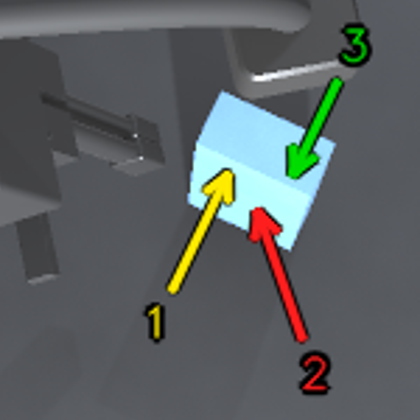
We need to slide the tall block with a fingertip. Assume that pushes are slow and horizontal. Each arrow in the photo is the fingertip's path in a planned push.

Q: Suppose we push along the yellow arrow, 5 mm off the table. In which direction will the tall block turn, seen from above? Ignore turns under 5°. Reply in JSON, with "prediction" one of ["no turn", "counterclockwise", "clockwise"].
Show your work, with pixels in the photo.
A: The push goes from (172, 289) to (227, 175).
In the photo, it goes mostly up.
The center of mass is at (257, 175). Projected to the push's height, it's at (251, 200).
The push's line passes left of the center of mass.
Pushing up, left of the center of mass, turns it clockwise.
Answer: {"prediction": "clockwise"}
